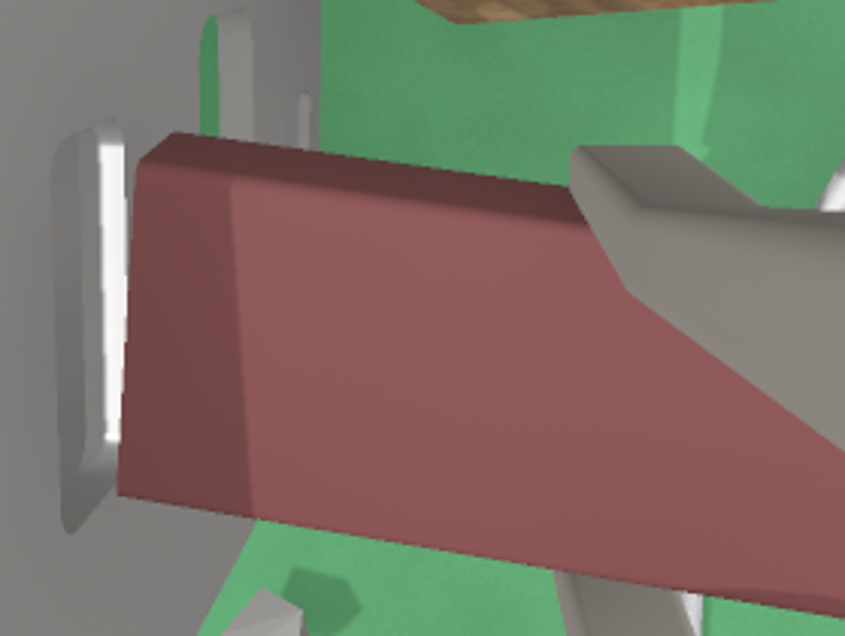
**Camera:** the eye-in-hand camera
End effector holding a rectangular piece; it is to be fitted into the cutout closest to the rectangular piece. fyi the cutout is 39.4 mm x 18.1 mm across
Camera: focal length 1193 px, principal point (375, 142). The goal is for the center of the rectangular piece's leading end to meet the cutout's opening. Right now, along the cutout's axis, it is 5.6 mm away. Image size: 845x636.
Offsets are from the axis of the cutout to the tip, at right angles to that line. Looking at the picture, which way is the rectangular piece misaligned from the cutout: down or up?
Up
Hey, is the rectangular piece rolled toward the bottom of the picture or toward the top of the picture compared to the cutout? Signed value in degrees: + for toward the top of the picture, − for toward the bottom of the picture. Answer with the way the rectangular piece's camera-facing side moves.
-3.8
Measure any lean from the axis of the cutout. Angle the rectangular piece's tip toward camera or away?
away
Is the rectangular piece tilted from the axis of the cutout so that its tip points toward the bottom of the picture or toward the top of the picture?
up
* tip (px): (146, 311)
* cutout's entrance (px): (93, 321)
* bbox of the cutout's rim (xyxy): [49, 113, 130, 549]
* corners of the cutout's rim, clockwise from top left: (49, 144), (123, 113), (130, 465), (61, 549)
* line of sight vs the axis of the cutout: 68.4°
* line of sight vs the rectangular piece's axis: 75.3°
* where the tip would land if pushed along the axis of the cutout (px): (93, 308)
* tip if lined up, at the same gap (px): (147, 325)
